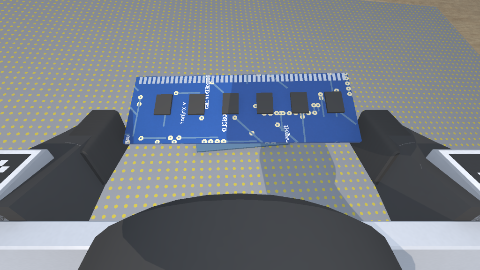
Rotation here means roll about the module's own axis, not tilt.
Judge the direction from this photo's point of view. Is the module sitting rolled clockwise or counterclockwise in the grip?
counterclockwise
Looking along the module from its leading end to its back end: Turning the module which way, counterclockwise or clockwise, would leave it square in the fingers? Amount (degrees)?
counterclockwise, 2°
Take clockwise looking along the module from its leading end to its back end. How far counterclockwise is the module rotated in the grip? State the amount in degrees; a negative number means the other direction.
-2
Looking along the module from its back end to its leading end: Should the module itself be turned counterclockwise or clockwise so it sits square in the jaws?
clockwise
